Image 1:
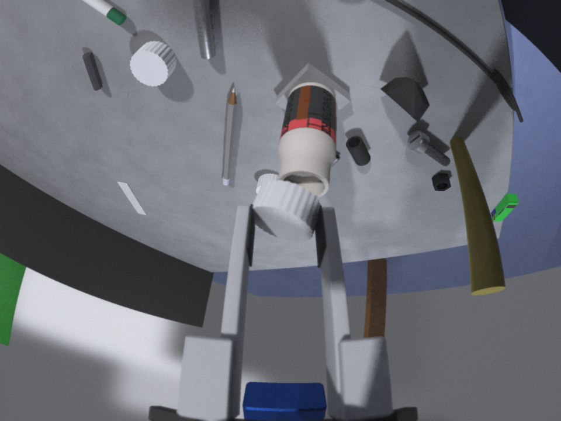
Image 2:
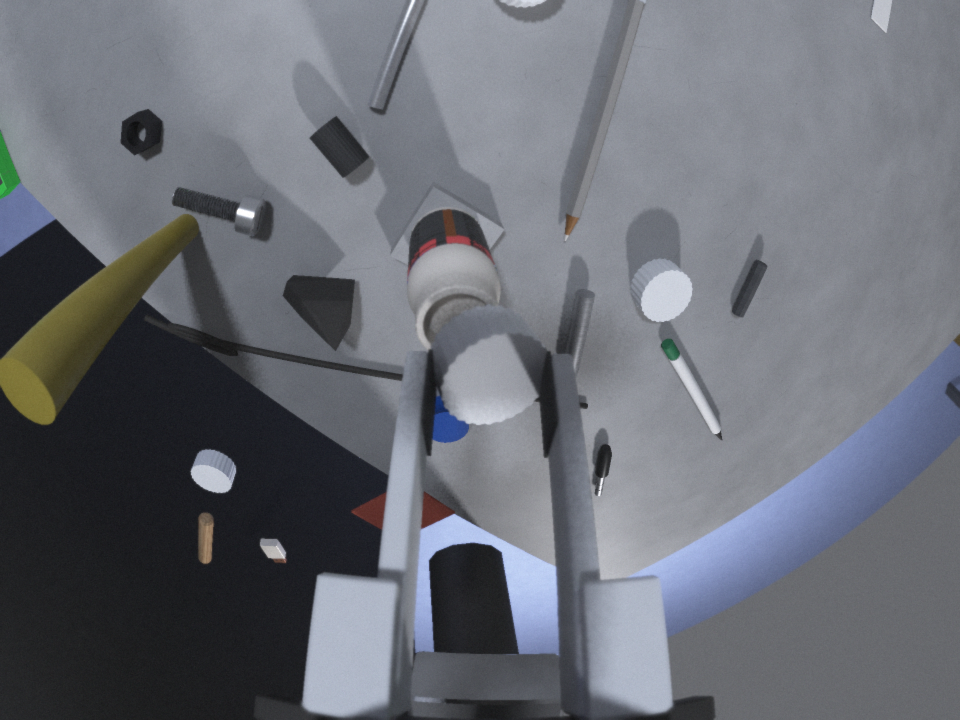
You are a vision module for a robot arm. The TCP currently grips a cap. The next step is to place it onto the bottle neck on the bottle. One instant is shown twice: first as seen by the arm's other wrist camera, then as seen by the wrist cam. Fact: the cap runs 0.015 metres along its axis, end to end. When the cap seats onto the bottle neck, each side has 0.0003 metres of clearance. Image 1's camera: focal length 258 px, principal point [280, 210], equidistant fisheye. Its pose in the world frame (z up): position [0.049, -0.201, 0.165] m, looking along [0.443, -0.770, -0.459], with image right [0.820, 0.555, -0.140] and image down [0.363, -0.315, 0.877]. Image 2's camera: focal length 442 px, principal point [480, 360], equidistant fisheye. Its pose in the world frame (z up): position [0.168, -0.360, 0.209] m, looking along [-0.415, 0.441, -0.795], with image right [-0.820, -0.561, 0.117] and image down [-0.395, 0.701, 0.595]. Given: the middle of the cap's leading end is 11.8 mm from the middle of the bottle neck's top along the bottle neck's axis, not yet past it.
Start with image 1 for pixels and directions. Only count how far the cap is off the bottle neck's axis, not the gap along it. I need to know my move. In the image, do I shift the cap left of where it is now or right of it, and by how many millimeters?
Right of it, 6.1 mm

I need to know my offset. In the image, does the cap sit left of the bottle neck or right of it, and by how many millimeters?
Left of it, 6.1 mm

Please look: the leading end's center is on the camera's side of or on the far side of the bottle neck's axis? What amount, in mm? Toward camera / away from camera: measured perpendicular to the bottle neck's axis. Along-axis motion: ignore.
Camera's side, 2.8 mm

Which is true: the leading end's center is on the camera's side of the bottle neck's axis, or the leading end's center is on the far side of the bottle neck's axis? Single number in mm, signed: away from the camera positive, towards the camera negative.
-2.8

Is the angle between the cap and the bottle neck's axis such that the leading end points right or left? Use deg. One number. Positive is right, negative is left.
11

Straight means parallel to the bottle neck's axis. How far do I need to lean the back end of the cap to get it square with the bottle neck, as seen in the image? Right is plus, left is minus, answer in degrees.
11°
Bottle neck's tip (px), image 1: [303, 186]
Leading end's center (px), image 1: [290, 200]
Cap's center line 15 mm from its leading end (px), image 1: [280, 224]
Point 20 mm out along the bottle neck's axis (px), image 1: [299, 218]
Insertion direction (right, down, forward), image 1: [0.14, -0.88, 0.46]
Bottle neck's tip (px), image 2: [458, 325]
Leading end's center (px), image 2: [481, 351]
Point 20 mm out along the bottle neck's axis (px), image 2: [464, 361]
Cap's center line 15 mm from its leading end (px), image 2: [497, 381]
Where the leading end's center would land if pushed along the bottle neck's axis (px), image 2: [477, 331]
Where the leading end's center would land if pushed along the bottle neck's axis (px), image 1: [292, 182]
